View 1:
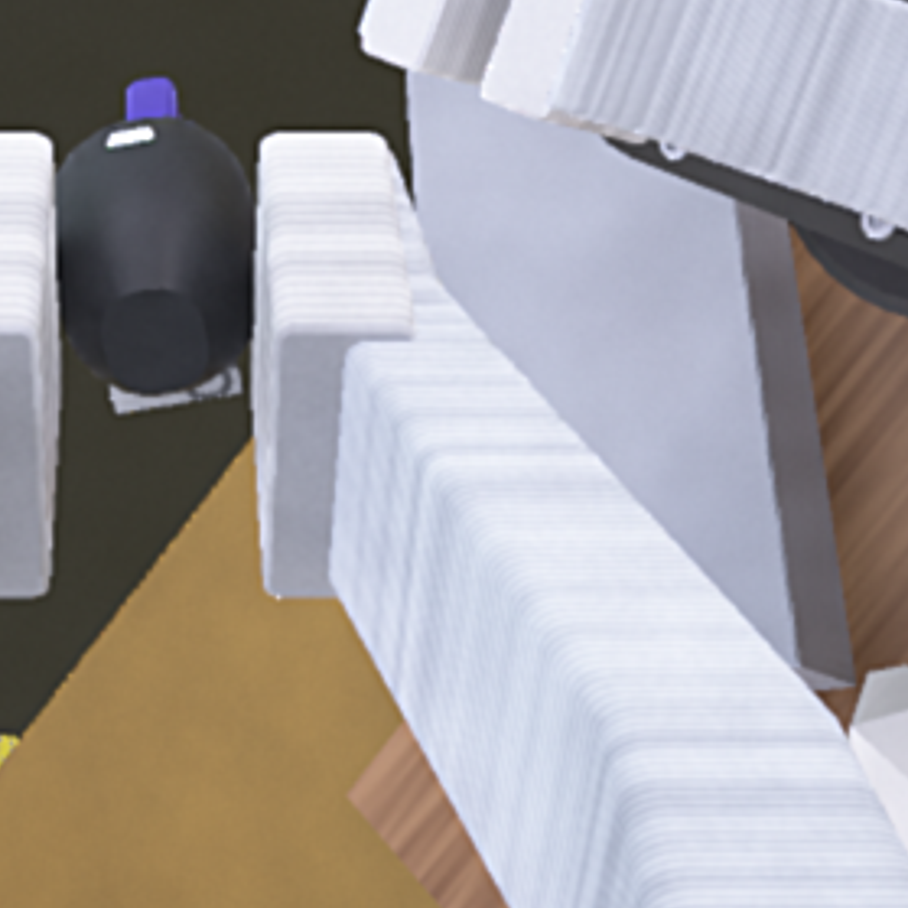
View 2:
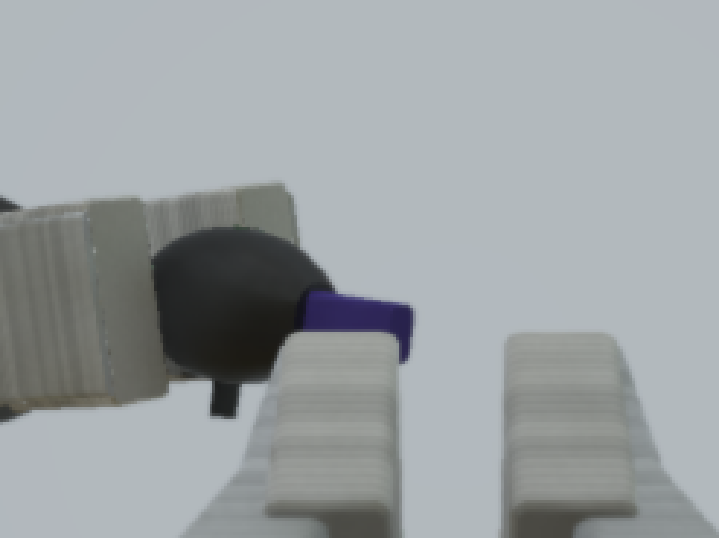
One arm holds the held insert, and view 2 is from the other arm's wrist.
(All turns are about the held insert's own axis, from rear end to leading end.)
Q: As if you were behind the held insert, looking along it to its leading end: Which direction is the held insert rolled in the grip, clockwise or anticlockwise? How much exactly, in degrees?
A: anticlockwise, 11°
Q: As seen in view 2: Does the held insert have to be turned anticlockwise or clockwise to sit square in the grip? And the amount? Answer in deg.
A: anticlockwise, 11°
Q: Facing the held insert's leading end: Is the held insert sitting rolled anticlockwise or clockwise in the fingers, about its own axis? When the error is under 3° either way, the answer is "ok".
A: clockwise
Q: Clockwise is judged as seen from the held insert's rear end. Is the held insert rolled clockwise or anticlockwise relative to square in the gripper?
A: anticlockwise
